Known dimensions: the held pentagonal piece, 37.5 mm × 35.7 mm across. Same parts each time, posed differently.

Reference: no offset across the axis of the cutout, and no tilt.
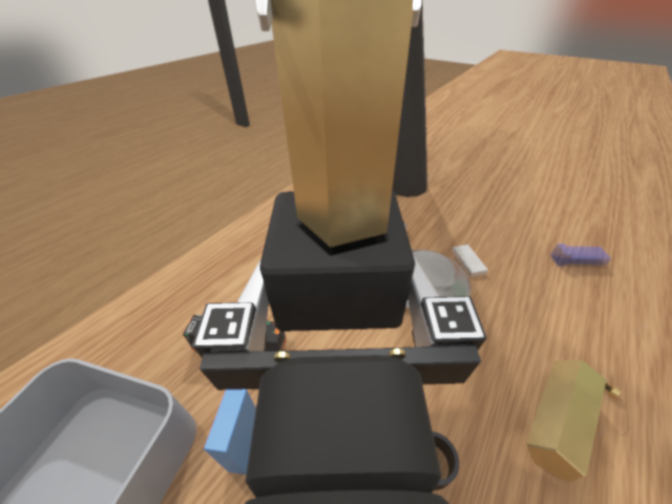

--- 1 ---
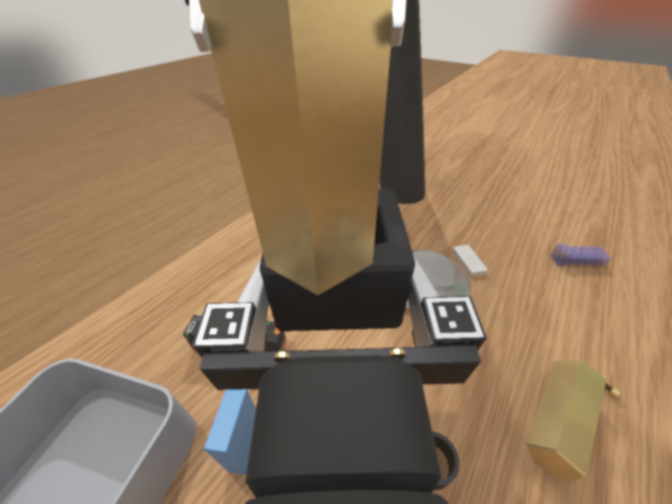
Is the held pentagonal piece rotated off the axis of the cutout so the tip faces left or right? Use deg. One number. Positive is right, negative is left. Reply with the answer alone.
0
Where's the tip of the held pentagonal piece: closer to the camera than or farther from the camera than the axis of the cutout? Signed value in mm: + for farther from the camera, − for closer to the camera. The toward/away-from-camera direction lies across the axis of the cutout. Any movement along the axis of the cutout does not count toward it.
-21.2
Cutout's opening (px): [344, 223]

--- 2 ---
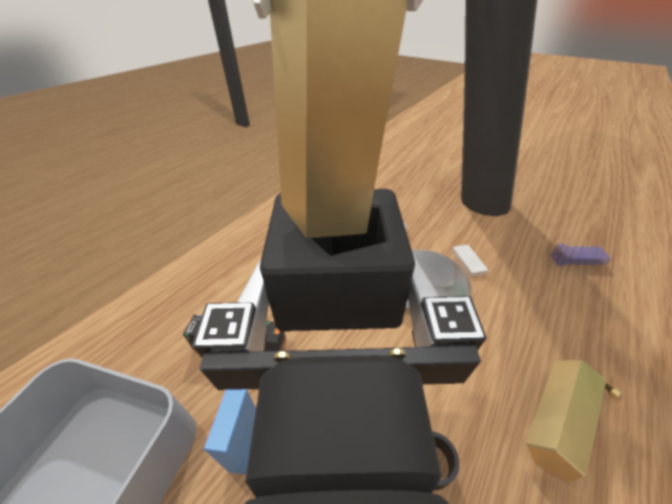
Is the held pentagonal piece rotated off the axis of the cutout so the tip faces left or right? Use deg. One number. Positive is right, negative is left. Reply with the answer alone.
-5
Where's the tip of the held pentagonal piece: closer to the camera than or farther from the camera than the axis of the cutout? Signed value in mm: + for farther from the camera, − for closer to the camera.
0.4
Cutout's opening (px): [344, 223]

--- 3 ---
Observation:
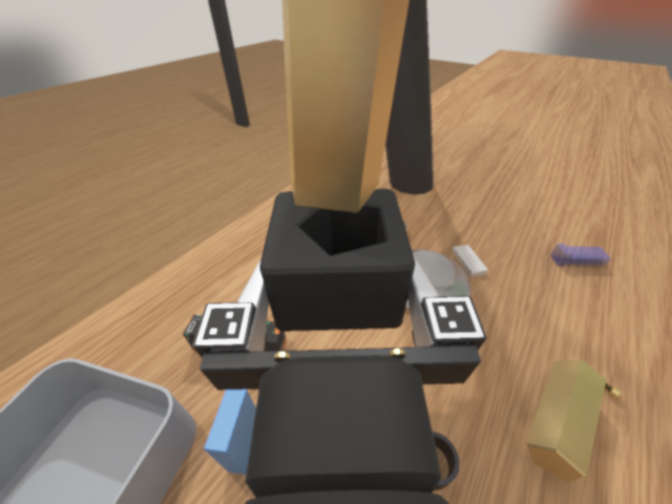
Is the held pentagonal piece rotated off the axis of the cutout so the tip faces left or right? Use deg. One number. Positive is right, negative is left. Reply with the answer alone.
-5
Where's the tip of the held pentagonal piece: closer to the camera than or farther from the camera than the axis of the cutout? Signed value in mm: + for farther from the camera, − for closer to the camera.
5.1
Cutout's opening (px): [344, 223]

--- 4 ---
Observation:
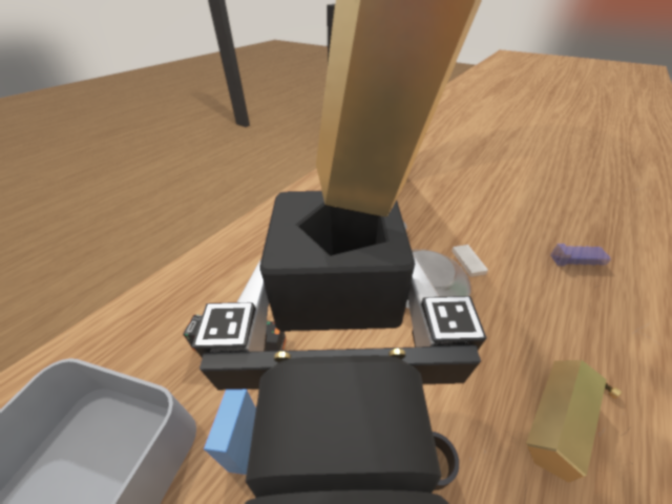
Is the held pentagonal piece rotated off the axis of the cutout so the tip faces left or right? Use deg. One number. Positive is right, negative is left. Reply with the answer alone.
-11
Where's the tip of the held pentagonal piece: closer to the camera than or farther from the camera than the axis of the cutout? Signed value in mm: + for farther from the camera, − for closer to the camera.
4.5
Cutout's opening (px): [344, 223]

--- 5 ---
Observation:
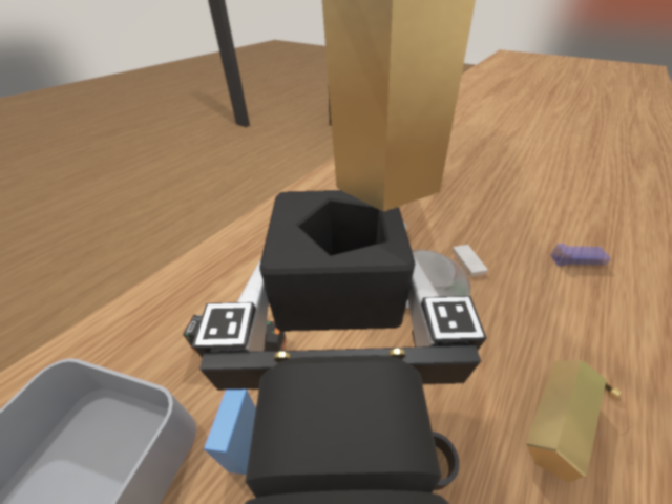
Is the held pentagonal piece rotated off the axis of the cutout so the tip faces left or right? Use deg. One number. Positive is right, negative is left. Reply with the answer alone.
3
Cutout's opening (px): [344, 223]

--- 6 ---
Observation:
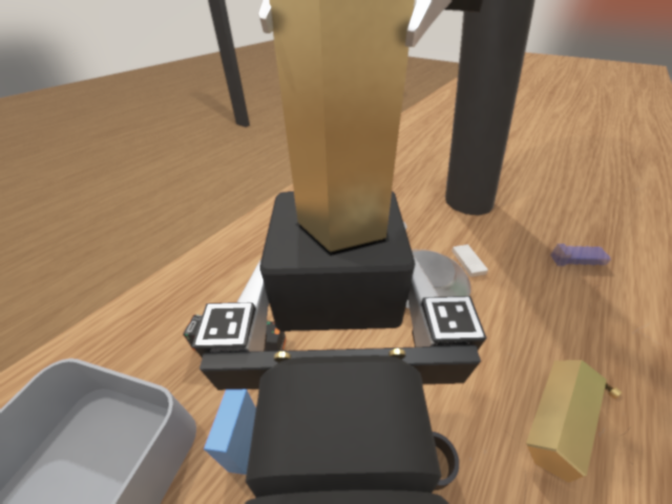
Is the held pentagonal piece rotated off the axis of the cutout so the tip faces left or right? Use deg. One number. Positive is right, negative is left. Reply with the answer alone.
0
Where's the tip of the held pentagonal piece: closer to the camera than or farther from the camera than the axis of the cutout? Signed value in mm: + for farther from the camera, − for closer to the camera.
-0.1
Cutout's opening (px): [344, 223]

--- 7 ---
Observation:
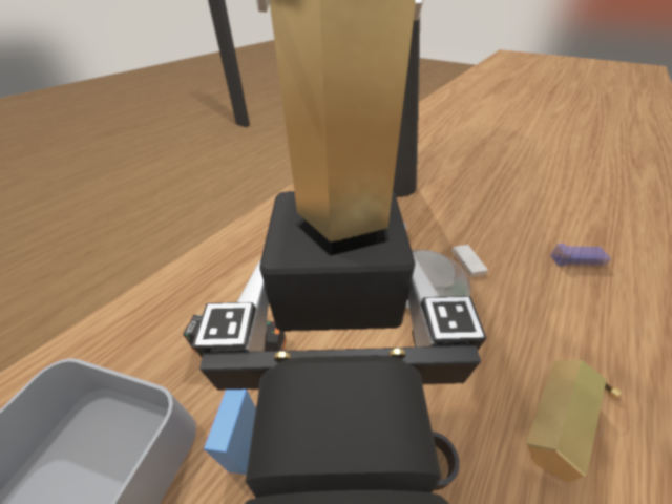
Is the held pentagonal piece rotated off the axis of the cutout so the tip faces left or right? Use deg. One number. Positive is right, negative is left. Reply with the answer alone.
0
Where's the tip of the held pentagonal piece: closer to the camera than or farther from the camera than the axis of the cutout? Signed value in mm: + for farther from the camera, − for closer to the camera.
0.0
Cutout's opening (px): [344, 223]
